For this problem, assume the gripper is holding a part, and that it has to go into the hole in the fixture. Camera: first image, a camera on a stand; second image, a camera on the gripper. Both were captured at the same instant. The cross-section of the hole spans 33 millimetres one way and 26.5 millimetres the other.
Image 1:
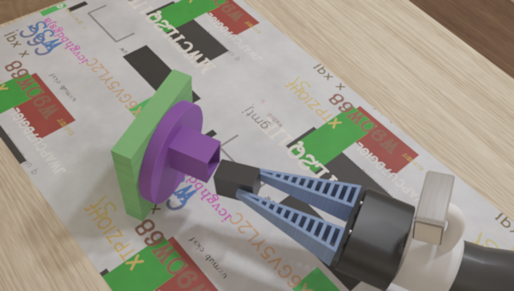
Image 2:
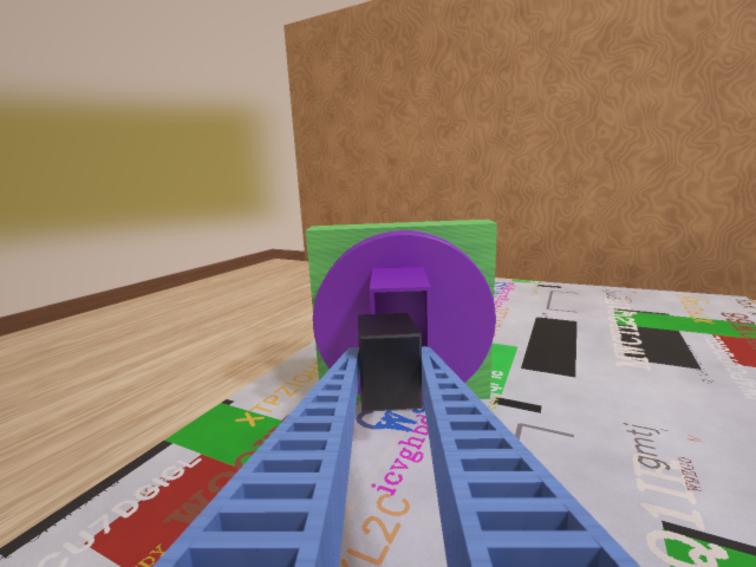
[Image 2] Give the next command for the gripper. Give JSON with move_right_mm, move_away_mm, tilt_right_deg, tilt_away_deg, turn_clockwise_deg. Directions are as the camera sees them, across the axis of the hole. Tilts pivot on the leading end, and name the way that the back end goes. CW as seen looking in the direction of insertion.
{"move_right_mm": 9.3, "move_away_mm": -6.8, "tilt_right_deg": -5, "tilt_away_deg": 8, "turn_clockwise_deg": -1}
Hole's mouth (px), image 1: [213, 162]
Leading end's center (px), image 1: [218, 176]
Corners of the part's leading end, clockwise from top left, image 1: [221, 159], [223, 176], [216, 193], [213, 176]
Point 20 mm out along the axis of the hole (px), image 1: [231, 169]
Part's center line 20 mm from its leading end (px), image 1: [236, 181]
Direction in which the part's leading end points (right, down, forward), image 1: [-0.94, -0.22, 0.24]
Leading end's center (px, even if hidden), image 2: [383, 343]
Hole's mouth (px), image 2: [401, 322]
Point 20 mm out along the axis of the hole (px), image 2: [402, 338]
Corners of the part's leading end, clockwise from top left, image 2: [359, 316], [405, 314], [406, 371], [361, 373]
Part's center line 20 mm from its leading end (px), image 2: [386, 356]
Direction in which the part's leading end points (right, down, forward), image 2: [-0.06, -0.13, 0.99]
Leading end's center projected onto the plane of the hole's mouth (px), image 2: [383, 335]
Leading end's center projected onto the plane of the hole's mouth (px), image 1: [209, 172]
